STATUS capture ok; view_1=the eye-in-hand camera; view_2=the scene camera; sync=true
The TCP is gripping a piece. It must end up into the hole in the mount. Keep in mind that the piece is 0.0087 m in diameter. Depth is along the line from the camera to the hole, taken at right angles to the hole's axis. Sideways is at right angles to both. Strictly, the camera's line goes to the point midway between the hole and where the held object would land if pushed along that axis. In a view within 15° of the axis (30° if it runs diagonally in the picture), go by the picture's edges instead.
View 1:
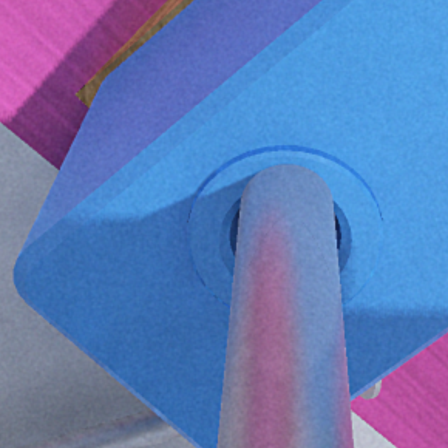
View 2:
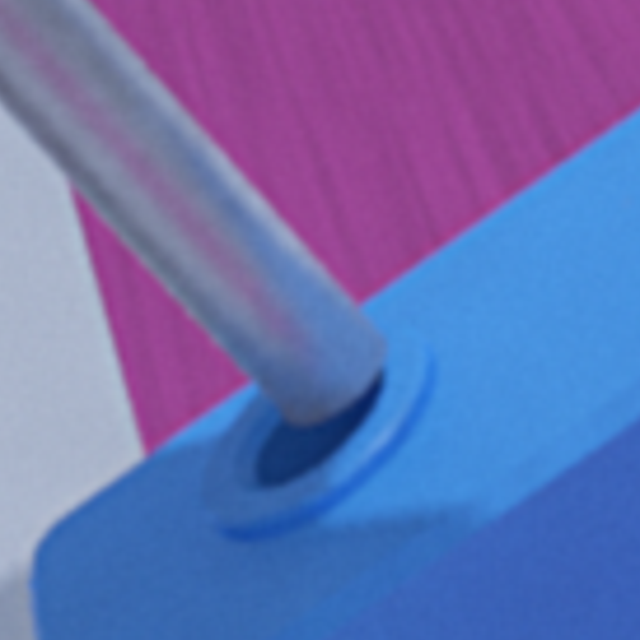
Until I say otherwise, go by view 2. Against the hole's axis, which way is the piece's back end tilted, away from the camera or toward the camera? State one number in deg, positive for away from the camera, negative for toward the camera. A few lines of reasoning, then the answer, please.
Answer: If it were straight, the piece would be seen about 64° from end-on
It's seen about 64° from end-on
Its back end leans 64 - 64 = 0°
So: 0
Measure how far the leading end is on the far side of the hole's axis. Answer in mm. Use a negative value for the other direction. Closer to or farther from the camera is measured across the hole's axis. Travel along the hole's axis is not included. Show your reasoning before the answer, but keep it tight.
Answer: View 2: leading end at (335, 378), hole at (309, 421)
View 1: leading end at (287, 206), hole at (285, 242)
Let g be the gap along the axis, d the offset away from view 2's camera, and s the offset to the right in view 2
s ≈ 3.3 mm
In view 2 it looks 1.1 mm out along the axis: 0.9 g + 0.44 d = 1.1
In view 1 it looks 0.1 mm across the axis (right is positive): -0.82 d + 0.58 s = 0.1
Solving: g = 0.1 mm, d = 2.2 mm
So: 2.2
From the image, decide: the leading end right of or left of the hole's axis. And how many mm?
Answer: 3.3 mm right
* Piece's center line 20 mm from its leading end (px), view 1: (286, 330)
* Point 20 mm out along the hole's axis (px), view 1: (284, 372)
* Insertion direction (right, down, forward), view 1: [-0.04, -0.39, 0.92]
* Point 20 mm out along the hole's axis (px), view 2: (123, 217)
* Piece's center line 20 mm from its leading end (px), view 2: (152, 173)
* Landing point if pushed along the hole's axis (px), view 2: (337, 379)
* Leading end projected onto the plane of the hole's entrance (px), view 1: (287, 205)
